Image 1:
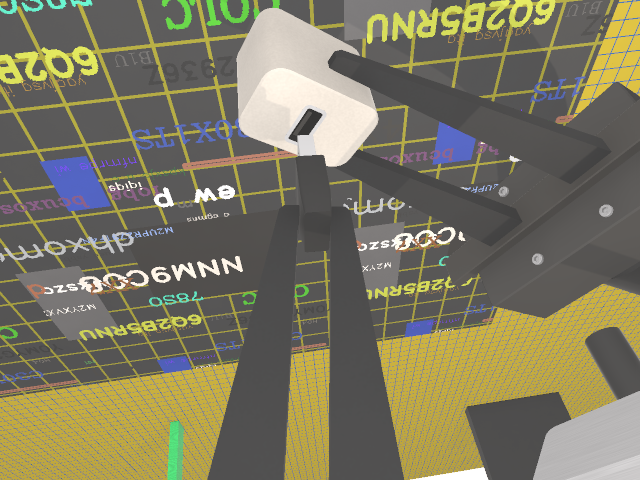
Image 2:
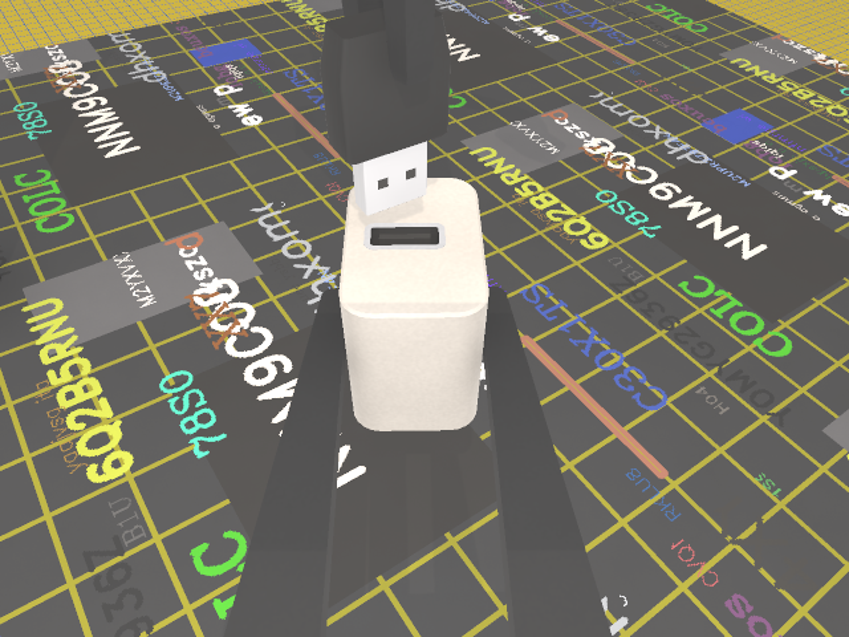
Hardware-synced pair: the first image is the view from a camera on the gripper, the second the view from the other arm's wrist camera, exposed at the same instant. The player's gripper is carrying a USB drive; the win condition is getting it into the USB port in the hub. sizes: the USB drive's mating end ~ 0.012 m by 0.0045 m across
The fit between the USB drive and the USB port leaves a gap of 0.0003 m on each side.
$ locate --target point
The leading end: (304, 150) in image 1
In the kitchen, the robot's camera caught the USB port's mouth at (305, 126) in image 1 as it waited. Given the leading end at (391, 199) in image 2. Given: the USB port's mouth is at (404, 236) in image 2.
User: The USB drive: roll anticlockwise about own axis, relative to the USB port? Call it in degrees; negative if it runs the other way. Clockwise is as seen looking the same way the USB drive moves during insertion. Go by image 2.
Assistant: 30

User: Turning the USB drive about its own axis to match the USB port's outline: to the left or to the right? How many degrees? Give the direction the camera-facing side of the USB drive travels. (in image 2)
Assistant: Left, 30 degrees

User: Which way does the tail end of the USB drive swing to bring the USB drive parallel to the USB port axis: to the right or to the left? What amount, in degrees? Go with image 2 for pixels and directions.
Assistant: 0 degrees

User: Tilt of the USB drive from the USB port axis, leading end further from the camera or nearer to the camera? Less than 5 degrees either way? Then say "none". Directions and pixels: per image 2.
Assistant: none

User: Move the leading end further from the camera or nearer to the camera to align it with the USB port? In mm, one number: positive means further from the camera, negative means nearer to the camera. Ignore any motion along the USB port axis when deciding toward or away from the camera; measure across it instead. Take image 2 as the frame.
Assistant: 0.1

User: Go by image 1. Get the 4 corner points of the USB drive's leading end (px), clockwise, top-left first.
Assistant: (297, 134), (312, 133), (312, 165), (297, 166)

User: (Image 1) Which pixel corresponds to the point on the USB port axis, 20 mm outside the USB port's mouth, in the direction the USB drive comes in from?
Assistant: (312, 172)

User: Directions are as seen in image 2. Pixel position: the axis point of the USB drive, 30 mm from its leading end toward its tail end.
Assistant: (384, 28)

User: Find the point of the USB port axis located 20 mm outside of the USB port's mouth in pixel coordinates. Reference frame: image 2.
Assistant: (402, 141)

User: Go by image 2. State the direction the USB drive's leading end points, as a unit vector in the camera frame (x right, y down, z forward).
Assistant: [0.00, 0.68, 0.73]

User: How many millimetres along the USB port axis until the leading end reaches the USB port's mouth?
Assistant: 8.5 mm

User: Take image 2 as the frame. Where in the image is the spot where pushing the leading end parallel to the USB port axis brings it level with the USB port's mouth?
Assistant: (393, 236)

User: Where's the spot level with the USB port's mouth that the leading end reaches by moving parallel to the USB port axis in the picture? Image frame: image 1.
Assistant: (302, 131)

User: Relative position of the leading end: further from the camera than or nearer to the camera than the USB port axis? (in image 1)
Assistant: Further

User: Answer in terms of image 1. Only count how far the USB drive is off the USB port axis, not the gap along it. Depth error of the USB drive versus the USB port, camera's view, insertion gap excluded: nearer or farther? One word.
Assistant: farther
